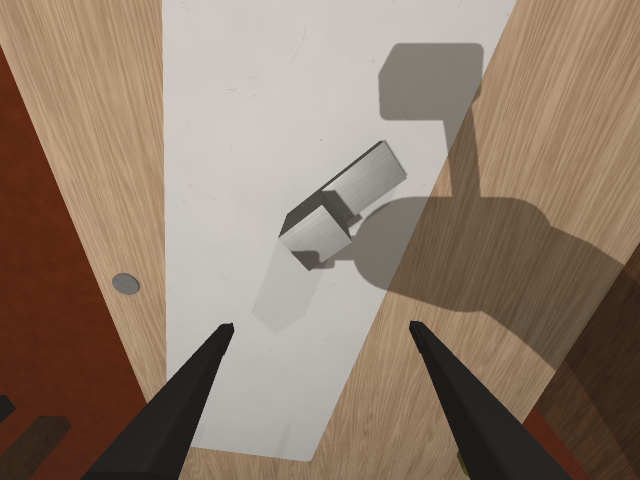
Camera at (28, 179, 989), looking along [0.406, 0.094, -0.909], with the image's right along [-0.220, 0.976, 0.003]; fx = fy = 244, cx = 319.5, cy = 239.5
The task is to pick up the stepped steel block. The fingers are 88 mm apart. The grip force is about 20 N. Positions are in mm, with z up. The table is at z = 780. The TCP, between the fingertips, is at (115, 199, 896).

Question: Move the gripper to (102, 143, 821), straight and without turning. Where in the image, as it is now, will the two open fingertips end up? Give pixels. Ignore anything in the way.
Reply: (190, 225) and (309, 223)

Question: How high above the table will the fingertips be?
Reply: 41 mm

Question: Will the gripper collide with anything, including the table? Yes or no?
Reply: Yes

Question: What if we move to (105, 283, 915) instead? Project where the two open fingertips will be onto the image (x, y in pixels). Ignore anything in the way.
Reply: (411, 370) and (608, 368)

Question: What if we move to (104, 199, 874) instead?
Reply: (247, 282) and (403, 281)
